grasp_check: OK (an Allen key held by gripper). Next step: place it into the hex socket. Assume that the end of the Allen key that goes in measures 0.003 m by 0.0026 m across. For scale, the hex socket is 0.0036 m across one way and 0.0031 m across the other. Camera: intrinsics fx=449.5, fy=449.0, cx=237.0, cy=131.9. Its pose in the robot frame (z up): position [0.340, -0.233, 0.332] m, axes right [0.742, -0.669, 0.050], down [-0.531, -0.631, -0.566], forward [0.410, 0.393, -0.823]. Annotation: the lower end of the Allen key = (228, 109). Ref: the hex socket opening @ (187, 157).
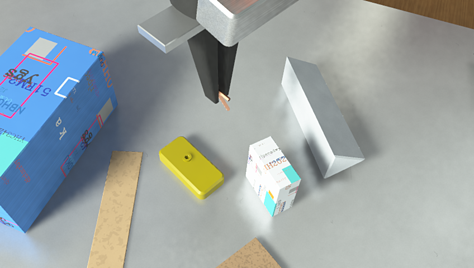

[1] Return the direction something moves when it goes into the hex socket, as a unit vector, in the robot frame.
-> [0.00, 0.00, -1.00]

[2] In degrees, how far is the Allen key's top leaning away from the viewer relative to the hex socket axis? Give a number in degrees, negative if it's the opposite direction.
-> -15

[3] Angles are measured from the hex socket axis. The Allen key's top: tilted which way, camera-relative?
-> Toward the camera.

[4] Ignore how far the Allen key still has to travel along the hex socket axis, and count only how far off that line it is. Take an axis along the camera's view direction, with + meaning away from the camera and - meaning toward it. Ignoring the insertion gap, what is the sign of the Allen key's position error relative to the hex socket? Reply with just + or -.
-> +

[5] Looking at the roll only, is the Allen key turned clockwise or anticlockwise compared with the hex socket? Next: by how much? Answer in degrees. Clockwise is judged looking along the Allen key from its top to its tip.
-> Hard to tell from this view: probably between 52 degrees clockwise and 22 degrees anticlockwise. I'd look again from closer, or from another side.

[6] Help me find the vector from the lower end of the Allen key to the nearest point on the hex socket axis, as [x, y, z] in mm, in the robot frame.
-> [-44.5, -0.1, 0.0]

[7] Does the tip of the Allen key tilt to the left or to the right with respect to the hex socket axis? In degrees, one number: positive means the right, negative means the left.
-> 16

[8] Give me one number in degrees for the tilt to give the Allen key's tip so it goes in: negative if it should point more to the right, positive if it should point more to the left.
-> +16°
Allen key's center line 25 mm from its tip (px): (220, 97)
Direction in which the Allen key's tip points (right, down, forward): [0.21, 0.32, 0.92]
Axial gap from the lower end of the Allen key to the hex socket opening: 27.5 mm
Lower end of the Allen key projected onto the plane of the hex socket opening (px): (227, 128)
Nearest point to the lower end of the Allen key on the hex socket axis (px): (185, 138)
